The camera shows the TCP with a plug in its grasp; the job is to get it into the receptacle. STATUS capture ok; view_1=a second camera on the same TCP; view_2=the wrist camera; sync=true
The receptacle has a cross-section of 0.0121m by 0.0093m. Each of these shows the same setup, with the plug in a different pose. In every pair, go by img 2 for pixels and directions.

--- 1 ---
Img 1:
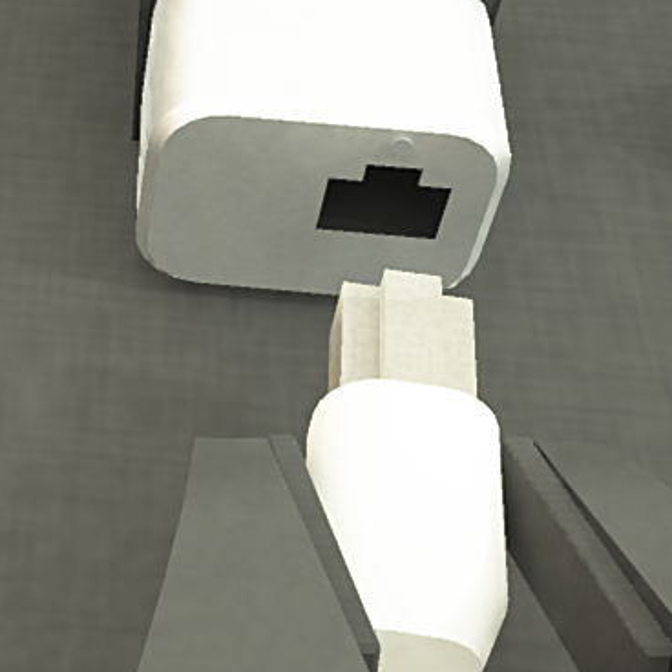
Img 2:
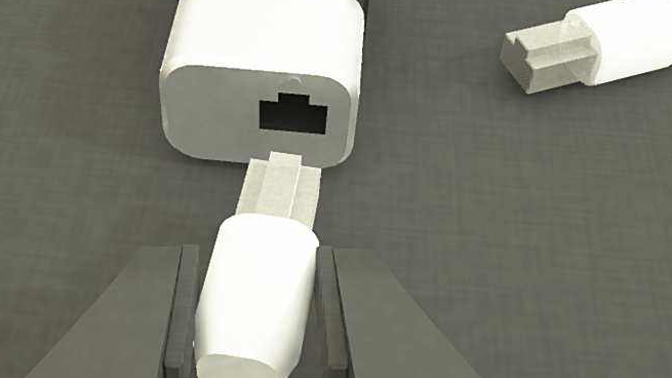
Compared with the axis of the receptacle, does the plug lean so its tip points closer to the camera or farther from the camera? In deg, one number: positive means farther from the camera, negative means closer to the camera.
+3

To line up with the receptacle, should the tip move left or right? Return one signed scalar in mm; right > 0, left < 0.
0

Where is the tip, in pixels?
(285, 176)

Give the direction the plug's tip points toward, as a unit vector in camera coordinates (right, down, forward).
[0.18, -0.71, 0.68]

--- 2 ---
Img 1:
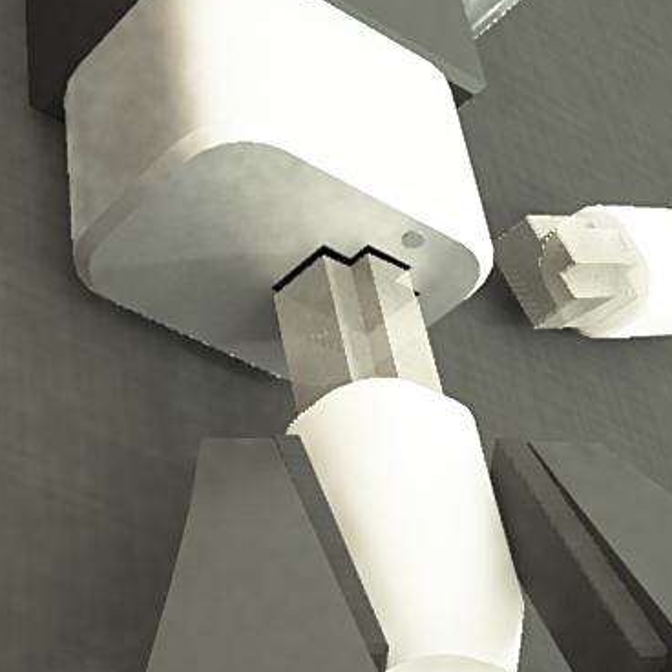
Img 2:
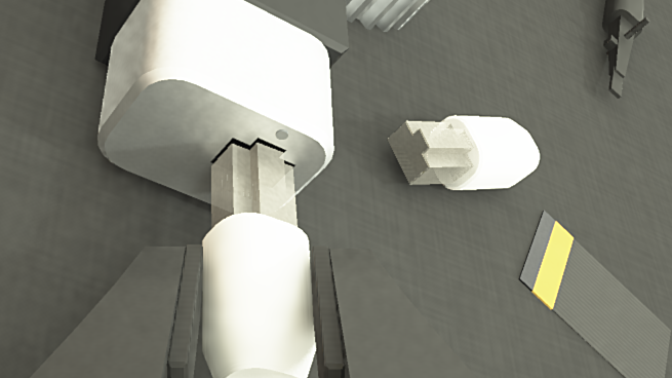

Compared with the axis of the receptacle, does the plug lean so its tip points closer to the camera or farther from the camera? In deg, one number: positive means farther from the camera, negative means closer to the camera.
-2

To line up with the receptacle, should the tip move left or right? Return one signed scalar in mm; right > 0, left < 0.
0

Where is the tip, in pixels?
(252, 165)

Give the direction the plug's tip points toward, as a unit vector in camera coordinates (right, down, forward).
[-0.04, -0.80, 0.60]

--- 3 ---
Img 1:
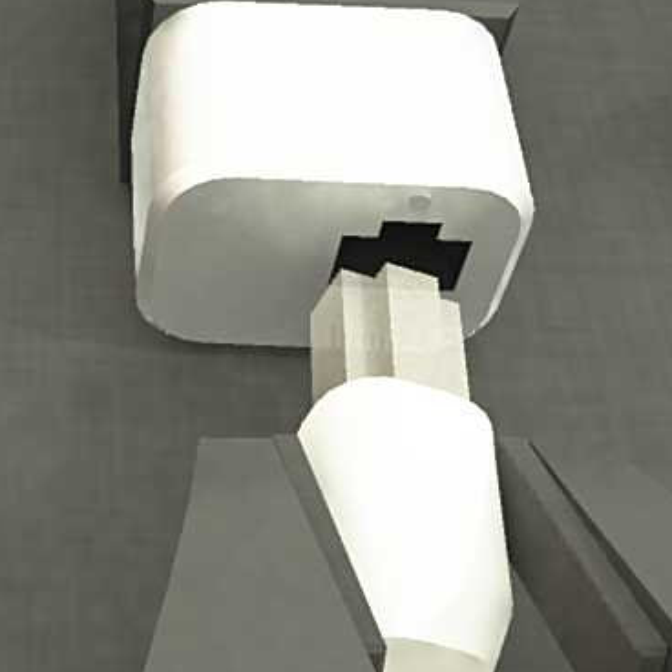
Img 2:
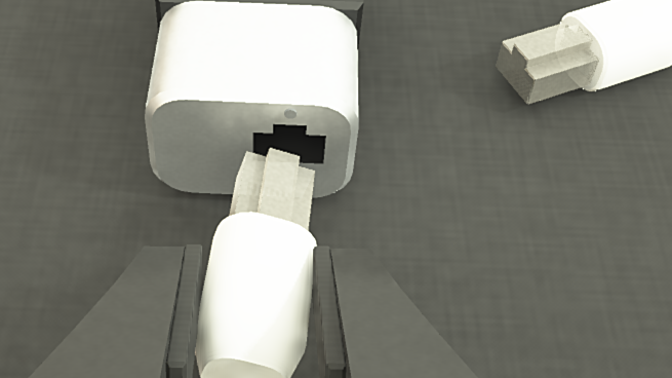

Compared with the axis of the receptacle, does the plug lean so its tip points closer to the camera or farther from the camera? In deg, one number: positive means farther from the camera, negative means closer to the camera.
+3

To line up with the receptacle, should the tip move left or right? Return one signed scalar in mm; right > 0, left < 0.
+2

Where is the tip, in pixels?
(275, 173)

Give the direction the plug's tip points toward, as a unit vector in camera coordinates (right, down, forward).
[0.12, -0.74, 0.66]

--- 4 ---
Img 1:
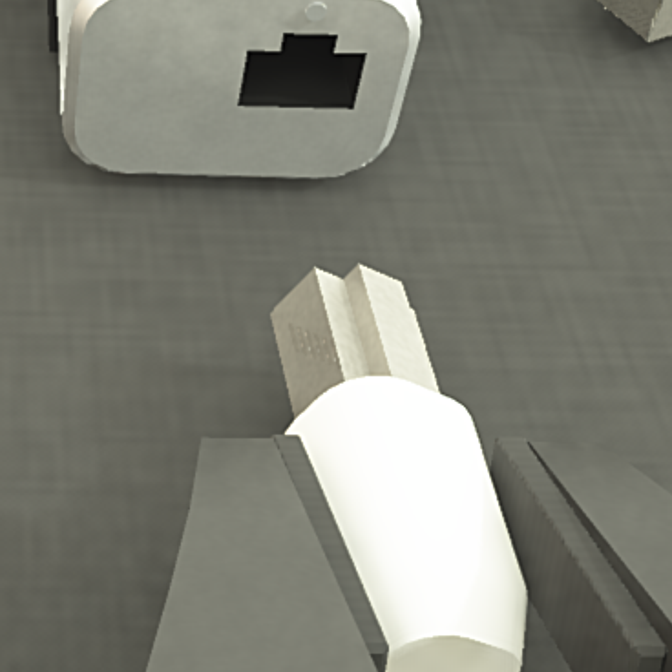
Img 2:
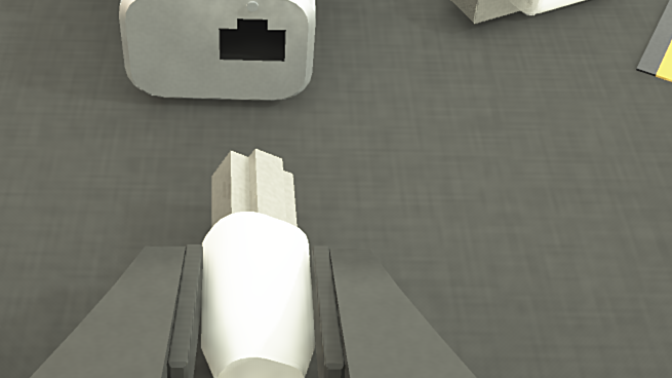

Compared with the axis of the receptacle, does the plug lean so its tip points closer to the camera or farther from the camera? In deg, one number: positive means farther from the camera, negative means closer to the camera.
0

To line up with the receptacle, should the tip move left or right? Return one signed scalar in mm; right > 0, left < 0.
-1

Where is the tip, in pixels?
(252, 174)

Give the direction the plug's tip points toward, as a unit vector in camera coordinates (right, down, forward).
[-0.04, -0.73, 0.68]
